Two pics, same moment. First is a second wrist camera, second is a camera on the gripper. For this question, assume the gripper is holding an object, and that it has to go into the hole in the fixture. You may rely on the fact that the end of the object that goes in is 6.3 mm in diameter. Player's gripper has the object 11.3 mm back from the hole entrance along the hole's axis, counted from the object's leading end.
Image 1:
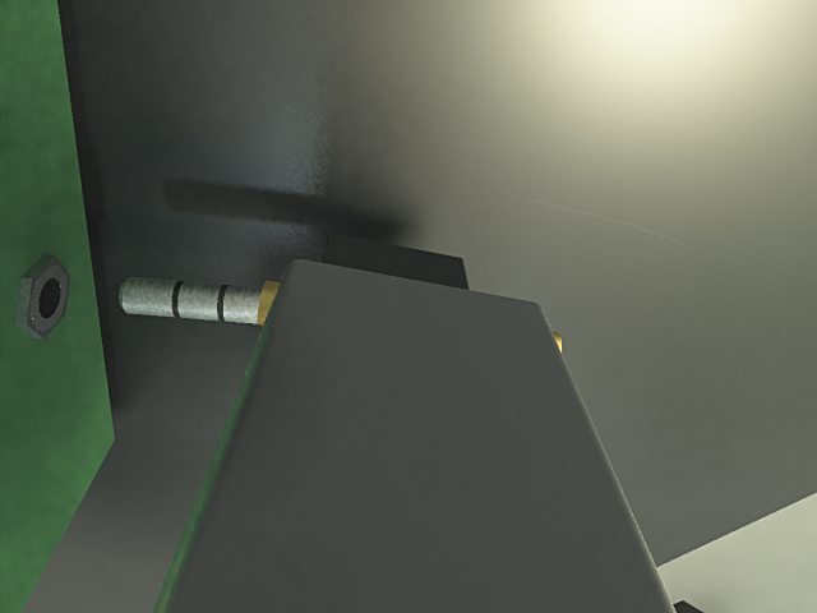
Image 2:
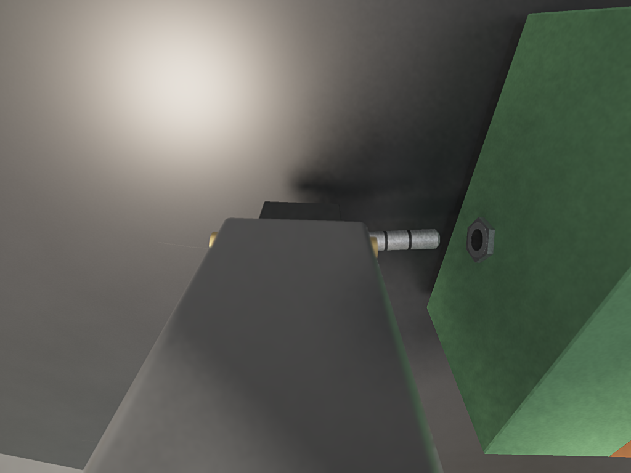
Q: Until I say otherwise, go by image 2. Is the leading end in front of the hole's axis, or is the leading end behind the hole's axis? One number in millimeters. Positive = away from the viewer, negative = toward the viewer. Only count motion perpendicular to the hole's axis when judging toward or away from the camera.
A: +3
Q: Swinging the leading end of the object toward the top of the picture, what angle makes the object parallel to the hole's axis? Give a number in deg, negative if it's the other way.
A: -4
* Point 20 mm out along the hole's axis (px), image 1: (172, 318)
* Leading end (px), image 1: (124, 294)
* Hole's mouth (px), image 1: (49, 298)
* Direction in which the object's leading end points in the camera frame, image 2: [1.00, -0.04, -0.05]
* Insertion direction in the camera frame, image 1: [-0.98, -0.17, -0.12]
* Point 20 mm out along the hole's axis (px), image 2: (413, 237)
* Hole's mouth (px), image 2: (476, 239)
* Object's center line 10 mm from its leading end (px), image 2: (406, 239)
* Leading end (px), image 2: (437, 238)
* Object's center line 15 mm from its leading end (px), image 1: (213, 301)
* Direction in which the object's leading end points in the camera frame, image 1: [-0.99, -0.08, -0.08]
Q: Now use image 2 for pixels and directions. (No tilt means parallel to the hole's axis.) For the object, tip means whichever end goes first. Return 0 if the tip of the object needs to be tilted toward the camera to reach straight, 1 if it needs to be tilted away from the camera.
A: 1
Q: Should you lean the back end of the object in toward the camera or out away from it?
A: toward
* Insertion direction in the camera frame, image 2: [1.00, 0.03, 0.02]
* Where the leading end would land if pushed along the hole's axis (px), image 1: (55, 283)
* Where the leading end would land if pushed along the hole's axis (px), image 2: (472, 239)
